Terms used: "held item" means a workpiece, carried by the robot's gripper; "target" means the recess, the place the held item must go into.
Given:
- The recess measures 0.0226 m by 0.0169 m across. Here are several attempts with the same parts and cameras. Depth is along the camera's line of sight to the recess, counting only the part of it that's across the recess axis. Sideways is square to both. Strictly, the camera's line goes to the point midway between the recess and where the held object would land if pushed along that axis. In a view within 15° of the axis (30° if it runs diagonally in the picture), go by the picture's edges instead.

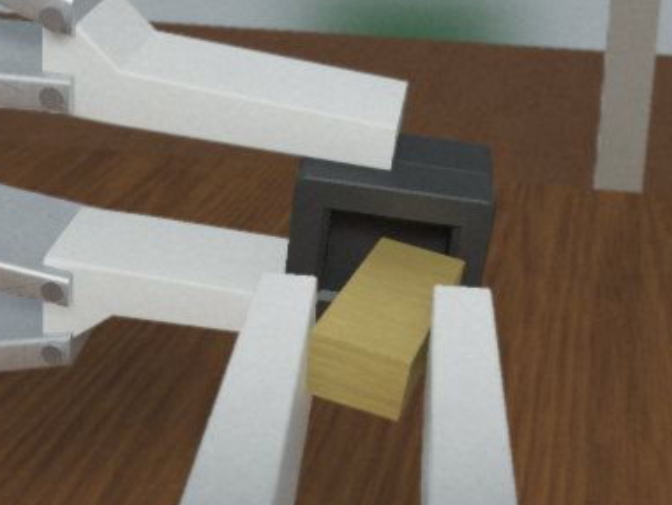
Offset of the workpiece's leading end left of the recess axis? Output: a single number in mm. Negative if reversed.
-6.0
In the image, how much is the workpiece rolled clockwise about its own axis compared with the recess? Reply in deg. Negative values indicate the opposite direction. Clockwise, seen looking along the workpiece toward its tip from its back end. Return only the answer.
3
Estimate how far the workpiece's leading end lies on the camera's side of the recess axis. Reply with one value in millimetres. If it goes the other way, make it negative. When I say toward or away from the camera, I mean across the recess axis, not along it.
-0.3
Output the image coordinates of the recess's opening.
[385, 263]
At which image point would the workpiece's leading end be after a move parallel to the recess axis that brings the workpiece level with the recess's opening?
[418, 266]
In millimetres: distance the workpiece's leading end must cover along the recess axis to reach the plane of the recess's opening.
2.5 mm

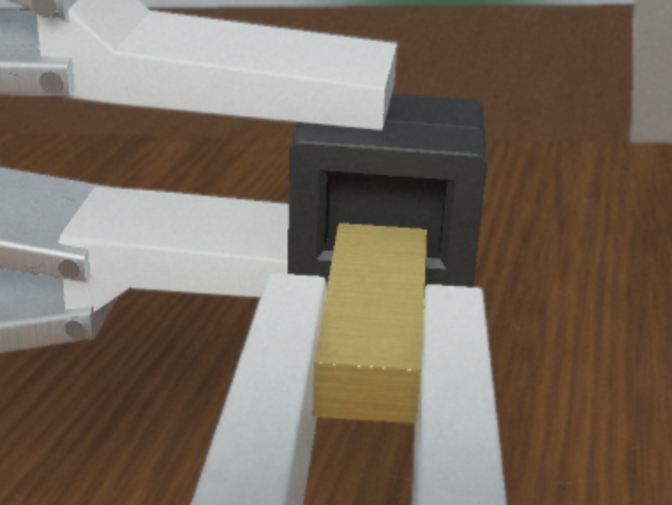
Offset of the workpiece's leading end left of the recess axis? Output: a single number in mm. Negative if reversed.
0.0
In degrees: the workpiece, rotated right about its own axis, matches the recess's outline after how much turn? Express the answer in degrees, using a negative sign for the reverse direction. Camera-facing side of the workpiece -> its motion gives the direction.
0
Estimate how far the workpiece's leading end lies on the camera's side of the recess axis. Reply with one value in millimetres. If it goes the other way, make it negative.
0.0
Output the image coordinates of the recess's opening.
[384, 220]
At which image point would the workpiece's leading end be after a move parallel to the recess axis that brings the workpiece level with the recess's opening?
[384, 220]
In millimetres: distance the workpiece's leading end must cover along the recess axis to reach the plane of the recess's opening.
10.6 mm

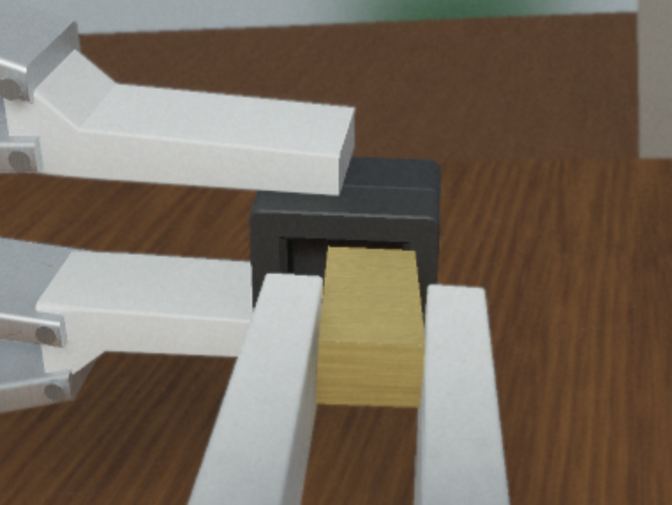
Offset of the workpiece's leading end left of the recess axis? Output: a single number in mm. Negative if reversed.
-4.7
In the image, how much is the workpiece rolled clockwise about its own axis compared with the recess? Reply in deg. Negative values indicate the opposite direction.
2
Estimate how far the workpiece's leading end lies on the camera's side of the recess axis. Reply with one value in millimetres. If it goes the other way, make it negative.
9.9
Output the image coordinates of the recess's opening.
[344, 282]
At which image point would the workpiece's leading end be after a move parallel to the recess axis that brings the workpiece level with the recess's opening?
[373, 242]
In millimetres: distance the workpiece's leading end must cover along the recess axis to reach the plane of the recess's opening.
11.4 mm

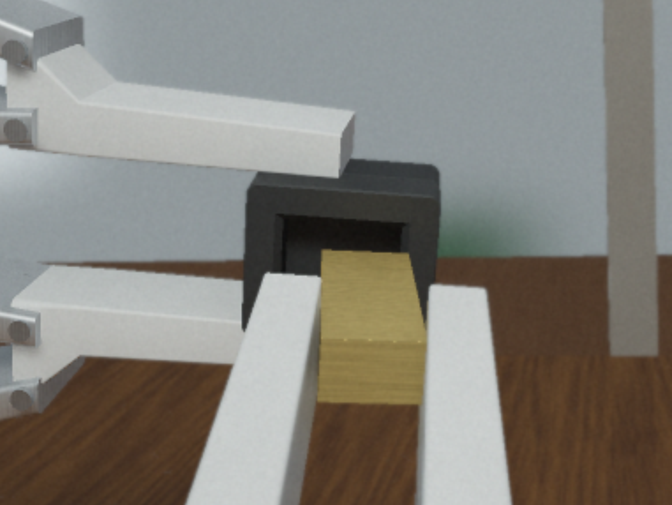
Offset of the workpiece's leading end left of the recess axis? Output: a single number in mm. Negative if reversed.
-4.8
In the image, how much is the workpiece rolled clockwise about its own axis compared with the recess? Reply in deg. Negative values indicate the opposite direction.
0
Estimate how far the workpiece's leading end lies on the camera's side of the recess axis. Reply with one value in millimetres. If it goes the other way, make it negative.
1.5
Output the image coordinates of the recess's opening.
[339, 267]
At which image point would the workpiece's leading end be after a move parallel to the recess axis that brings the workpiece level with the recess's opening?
[365, 265]
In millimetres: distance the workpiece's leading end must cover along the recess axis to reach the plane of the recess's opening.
7.0 mm

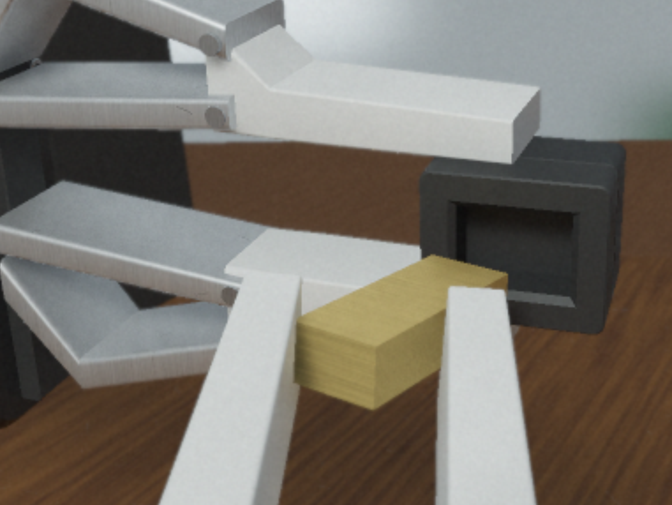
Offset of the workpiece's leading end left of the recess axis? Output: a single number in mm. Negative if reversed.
4.2
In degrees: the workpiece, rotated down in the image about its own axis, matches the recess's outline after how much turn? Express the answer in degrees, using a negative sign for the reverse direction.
-1
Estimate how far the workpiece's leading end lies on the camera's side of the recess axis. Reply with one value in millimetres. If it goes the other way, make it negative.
-3.0
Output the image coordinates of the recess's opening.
[511, 254]
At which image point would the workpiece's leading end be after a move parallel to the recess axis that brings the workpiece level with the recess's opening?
[485, 256]
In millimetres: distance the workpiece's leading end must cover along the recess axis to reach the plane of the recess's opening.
14.7 mm

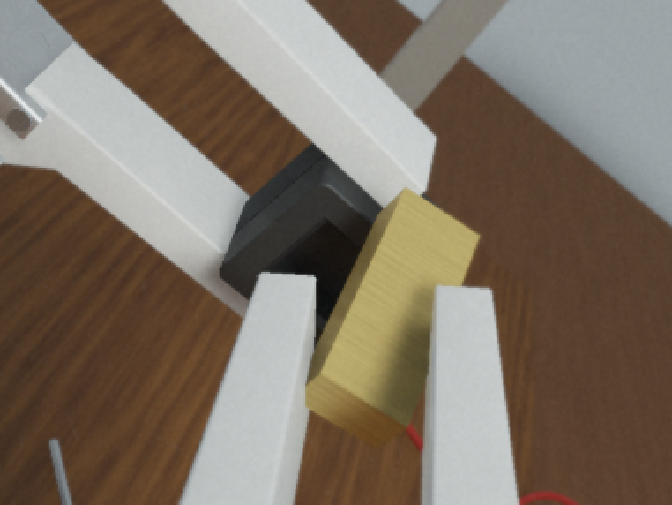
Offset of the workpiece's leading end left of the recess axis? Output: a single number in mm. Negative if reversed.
-14.5
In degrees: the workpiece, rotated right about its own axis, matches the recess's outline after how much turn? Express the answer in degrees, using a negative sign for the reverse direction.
12
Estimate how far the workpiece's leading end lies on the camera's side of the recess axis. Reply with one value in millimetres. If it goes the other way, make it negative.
21.6
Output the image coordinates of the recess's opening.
[338, 287]
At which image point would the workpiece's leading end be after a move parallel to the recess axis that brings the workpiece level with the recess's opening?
[430, 205]
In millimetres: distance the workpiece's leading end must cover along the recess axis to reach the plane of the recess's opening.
6.6 mm

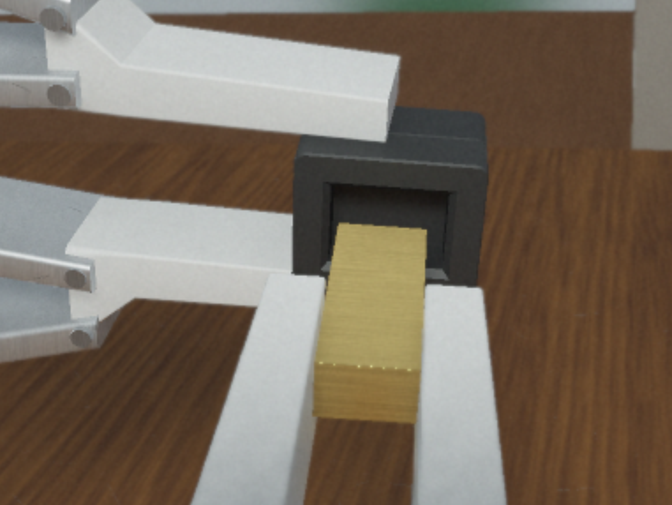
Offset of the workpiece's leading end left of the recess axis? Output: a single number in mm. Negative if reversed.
0.8
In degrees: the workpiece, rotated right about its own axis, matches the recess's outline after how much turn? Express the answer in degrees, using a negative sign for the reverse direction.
0
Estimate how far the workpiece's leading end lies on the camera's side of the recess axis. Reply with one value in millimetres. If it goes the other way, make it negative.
2.9
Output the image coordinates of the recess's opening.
[387, 231]
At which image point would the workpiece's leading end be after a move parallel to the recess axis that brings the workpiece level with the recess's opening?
[384, 218]
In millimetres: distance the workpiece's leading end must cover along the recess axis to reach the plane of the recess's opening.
11.6 mm

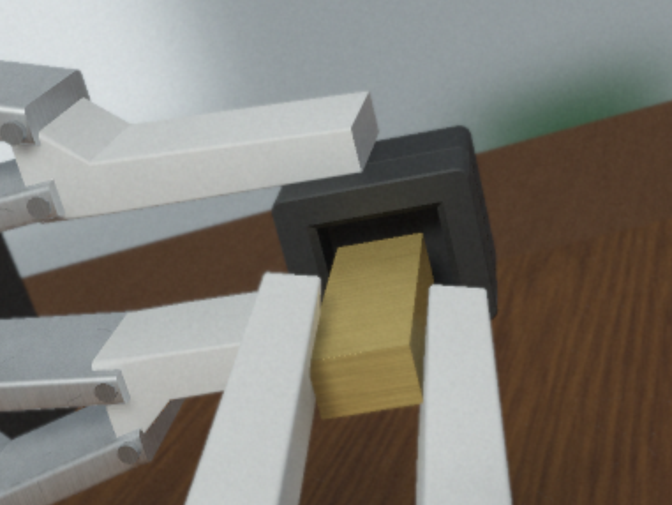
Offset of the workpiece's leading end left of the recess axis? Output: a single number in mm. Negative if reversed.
-0.1
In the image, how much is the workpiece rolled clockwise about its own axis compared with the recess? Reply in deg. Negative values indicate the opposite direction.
0
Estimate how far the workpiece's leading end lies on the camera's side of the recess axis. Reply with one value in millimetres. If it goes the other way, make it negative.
-0.4
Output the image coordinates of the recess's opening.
[385, 262]
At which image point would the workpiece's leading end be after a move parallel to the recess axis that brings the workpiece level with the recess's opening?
[386, 264]
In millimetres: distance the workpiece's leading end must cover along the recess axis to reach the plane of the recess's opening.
0.2 mm
